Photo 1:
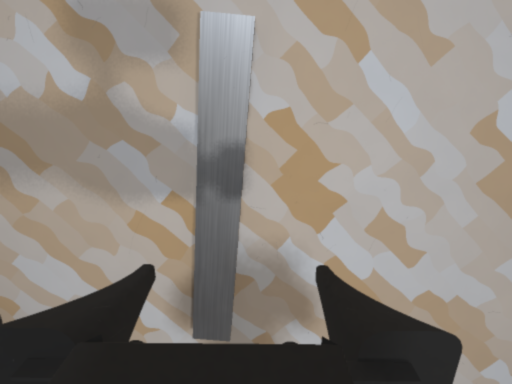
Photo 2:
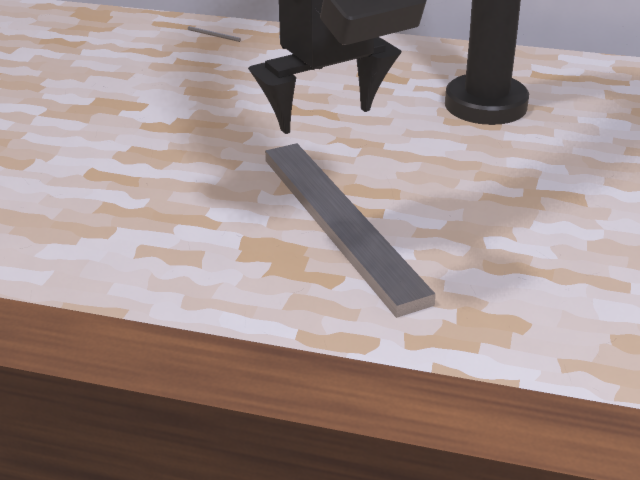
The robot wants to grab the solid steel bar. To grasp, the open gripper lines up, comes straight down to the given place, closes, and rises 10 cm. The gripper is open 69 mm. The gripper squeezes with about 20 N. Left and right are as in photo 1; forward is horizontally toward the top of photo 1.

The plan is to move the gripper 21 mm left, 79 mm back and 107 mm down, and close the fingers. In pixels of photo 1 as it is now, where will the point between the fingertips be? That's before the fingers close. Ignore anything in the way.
(222, 277)

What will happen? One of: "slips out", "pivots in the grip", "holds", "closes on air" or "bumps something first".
pivots in the grip

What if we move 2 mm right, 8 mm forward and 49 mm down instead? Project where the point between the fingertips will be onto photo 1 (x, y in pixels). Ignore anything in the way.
(244, 211)

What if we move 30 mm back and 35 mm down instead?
(241, 281)

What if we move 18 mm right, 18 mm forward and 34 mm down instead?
(273, 204)

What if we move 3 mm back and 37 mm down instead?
(240, 238)
